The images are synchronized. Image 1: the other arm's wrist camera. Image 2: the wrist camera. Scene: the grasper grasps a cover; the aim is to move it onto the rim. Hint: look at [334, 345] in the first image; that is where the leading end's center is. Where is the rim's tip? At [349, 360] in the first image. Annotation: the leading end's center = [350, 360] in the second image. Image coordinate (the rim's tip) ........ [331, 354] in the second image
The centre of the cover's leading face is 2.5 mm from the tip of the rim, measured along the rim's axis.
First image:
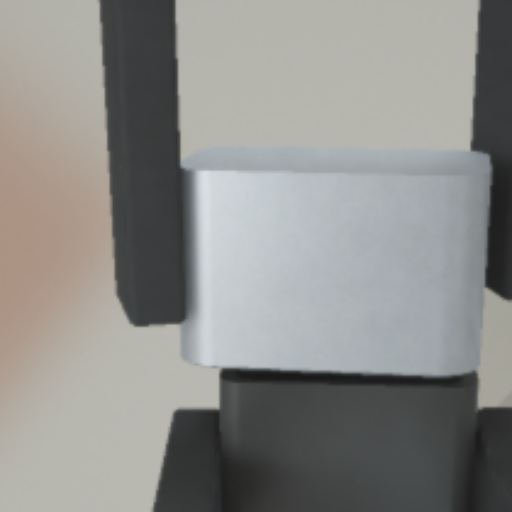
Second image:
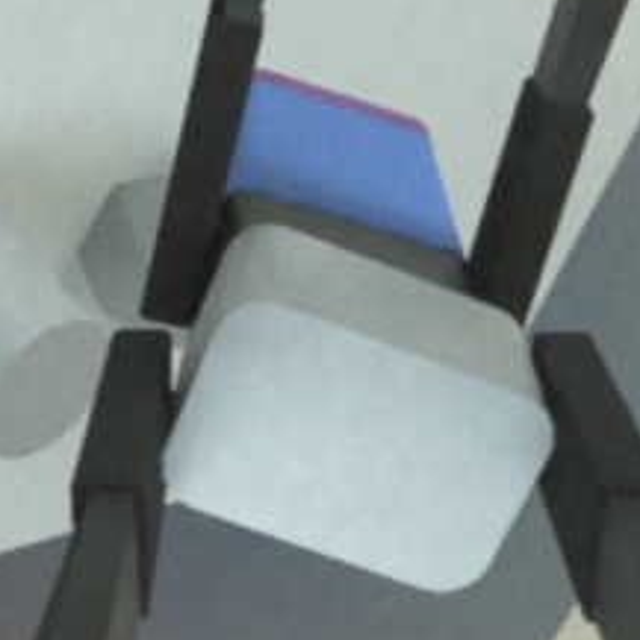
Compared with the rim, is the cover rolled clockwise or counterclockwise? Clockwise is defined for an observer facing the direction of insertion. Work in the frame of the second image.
clockwise
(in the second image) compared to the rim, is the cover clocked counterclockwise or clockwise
clockwise
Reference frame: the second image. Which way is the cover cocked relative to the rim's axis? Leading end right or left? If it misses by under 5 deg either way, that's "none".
none
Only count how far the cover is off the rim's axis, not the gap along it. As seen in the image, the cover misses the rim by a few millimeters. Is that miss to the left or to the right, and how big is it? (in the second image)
To the right, 2.3 mm
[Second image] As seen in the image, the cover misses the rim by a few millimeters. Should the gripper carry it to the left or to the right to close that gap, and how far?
To the left, 2.3 mm
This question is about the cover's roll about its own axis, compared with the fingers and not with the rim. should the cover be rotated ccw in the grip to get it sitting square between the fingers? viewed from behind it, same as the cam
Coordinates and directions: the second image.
yes
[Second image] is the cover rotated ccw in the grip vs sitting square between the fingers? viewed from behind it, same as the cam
no
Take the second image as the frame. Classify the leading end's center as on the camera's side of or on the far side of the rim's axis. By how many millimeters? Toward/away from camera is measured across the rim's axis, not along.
0.1 mm to the camera's side
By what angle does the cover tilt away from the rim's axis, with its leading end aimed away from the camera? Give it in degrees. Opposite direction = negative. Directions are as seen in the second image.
-1
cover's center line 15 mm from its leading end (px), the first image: [336, 235]
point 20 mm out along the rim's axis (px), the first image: [352, 215]
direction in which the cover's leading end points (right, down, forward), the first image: [-0.01, 0.93, 0.36]
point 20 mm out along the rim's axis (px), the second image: [335, 423]
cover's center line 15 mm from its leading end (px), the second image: [353, 413]
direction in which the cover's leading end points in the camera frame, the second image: [0.02, -0.43, 0.90]
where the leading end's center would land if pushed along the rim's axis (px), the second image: [349, 352]
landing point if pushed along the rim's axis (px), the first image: [334, 362]
